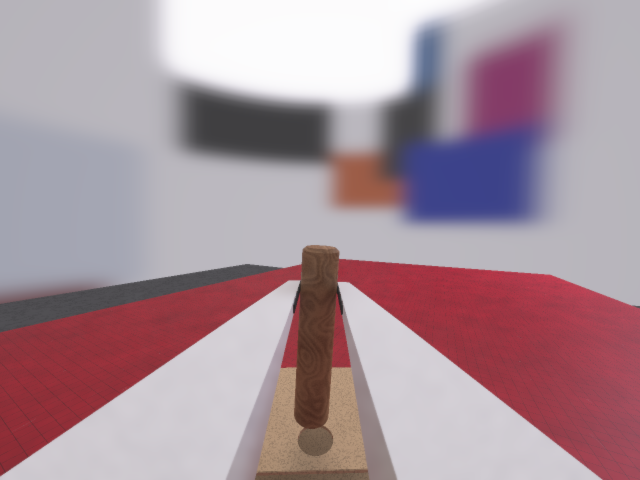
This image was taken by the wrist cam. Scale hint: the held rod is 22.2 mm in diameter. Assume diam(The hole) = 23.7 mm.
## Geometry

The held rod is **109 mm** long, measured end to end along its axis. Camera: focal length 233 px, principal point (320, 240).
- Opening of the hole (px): (315, 438)
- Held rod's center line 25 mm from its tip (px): (313, 379)
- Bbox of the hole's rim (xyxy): [297, 424, 333, 455]
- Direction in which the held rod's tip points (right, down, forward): [-0.06, 0.99, 0.09]
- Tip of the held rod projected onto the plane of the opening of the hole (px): (310, 445)

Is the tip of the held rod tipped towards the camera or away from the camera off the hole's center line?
Away

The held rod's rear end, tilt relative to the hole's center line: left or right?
Right

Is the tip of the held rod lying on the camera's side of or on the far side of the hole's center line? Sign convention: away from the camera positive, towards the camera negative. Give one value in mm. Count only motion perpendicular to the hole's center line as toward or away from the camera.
-5

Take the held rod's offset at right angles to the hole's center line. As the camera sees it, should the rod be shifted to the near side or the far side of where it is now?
the far side

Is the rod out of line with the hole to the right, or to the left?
left

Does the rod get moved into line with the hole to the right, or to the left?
right
